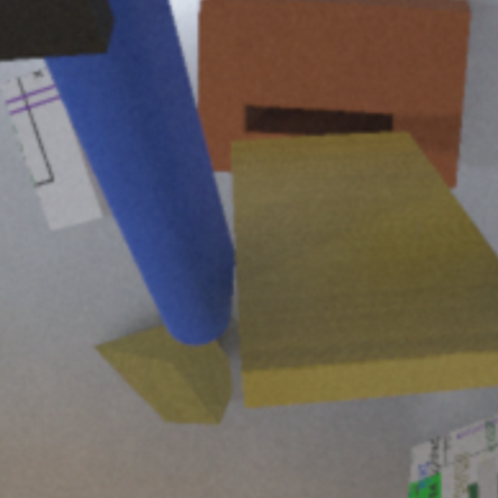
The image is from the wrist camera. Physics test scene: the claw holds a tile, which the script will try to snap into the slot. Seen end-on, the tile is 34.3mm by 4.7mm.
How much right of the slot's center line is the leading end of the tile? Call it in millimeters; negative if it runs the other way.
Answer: +6.9

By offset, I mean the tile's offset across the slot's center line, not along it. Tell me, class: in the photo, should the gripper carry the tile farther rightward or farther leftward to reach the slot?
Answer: It should carry it farther leftward.

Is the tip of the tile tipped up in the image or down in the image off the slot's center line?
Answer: Up

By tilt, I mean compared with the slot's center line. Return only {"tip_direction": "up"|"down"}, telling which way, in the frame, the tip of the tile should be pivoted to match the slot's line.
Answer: {"tip_direction": "down"}

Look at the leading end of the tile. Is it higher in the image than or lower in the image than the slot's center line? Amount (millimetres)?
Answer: Higher, 5.1 mm

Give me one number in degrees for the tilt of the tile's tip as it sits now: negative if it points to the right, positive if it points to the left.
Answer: +14°

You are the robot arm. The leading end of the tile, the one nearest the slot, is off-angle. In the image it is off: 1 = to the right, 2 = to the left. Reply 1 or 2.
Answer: 2

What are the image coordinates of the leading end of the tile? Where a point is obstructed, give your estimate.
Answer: (320, 146)

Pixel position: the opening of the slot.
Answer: (317, 123)

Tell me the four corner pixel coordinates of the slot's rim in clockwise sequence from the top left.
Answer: (244, 105), (393, 114), (391, 141), (244, 132)

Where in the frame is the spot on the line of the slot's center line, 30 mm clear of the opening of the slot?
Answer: (296, 154)

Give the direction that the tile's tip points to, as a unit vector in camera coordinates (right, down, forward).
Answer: [-0.16, -0.47, 0.87]

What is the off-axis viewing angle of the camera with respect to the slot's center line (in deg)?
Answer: 15°

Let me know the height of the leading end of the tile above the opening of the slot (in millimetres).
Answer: 42.9 mm

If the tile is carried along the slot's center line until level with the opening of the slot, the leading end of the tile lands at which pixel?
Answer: (345, 103)

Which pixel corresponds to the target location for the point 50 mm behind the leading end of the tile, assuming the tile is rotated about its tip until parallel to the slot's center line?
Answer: (269, 235)
